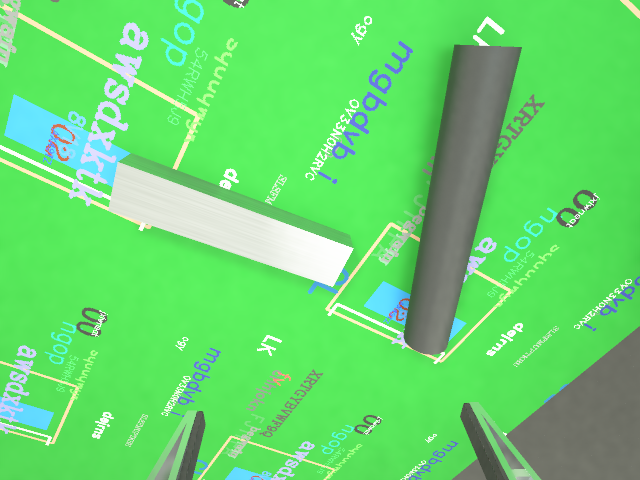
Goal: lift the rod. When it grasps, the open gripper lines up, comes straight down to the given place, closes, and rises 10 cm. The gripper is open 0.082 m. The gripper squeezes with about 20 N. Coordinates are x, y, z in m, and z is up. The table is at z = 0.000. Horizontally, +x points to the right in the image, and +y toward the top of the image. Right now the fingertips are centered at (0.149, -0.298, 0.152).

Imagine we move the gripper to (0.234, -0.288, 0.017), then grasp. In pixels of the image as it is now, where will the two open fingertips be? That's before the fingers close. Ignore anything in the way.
(388, 211) and (516, 210)

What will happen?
It's held firmly, and lifts cleanly.

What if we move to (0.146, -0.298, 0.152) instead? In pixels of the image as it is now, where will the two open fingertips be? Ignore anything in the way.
(194, 417) and (451, 409)

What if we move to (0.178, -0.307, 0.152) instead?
(298, 433) and (540, 425)

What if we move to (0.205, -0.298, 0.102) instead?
(359, 311) and (542, 308)

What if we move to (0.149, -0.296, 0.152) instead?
(203, 412) and (462, 404)
